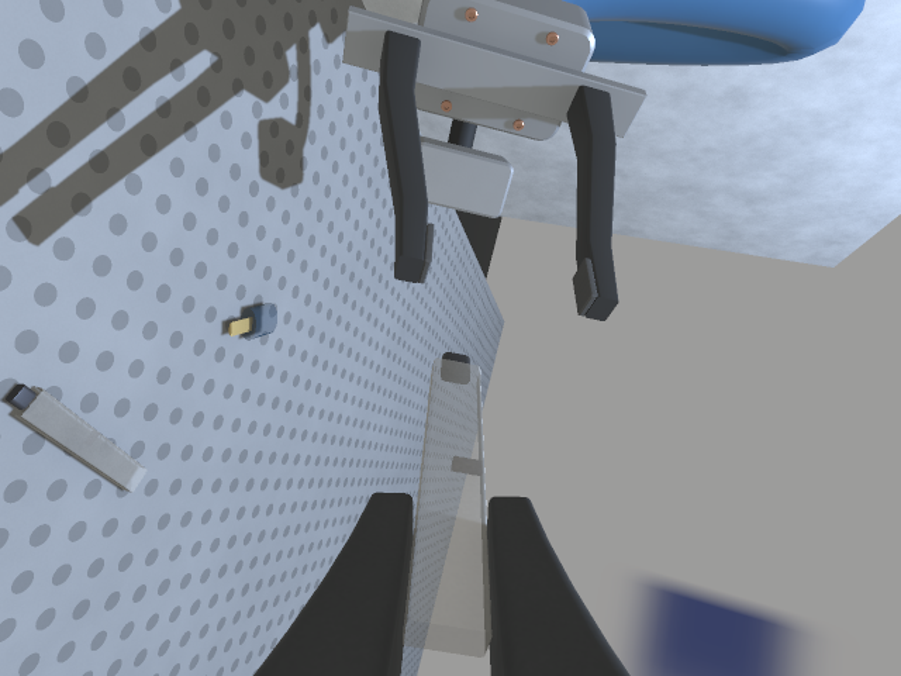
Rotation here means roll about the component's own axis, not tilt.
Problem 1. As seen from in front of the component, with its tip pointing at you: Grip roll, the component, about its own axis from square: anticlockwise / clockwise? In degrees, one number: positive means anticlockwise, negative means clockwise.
10
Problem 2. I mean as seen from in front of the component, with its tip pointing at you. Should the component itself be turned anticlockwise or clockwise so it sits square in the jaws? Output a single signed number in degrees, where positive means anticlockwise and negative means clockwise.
-10
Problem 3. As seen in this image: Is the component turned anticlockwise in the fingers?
no
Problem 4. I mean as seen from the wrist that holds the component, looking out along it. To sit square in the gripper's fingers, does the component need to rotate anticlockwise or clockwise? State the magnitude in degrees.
10° anticlockwise
